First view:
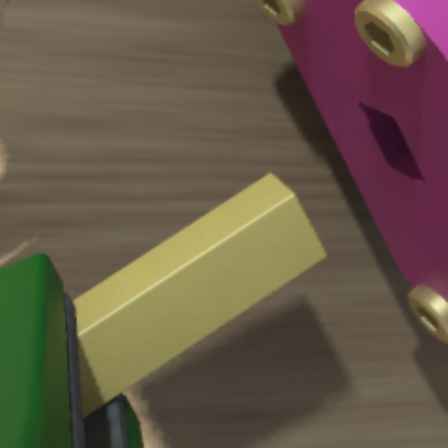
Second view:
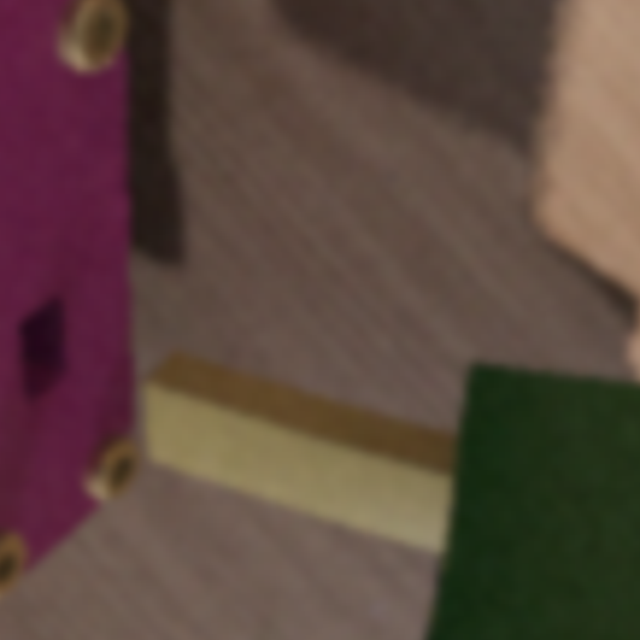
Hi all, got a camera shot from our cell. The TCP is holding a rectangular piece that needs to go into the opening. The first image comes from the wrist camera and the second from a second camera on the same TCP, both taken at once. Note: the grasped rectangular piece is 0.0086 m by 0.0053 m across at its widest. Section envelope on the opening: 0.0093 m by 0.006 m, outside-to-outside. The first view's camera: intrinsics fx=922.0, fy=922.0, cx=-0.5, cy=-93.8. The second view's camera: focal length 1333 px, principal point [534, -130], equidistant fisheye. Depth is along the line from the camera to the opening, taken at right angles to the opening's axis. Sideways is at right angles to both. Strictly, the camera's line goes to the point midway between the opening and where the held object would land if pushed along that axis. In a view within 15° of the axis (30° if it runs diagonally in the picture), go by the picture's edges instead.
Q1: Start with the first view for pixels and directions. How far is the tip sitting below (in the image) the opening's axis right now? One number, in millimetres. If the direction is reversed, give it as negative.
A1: -0.1

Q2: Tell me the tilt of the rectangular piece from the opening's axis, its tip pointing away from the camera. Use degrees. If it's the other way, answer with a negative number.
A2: -6

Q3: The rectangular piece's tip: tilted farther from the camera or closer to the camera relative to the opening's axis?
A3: Closer

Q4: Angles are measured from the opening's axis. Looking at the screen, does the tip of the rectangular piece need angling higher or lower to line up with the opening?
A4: Higher
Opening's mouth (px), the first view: [391, 143]
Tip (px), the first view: [299, 213]
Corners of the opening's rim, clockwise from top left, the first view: [356, 100], [394, 117], [427, 186], [388, 166]
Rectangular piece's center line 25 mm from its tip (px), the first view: [99, 344]
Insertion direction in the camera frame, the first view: [0.83, -0.52, 0.21]
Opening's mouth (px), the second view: [44, 349]
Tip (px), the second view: [160, 403]
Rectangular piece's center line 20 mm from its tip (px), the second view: [381, 474]
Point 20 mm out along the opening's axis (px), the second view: [228, 436]
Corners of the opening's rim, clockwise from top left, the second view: [17, 321], [62, 292], [68, 375], [26, 406]
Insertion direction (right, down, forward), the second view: [-0.92, -0.19, 0.35]
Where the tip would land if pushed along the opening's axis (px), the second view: [45, 348]
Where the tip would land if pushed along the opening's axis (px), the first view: [390, 142]
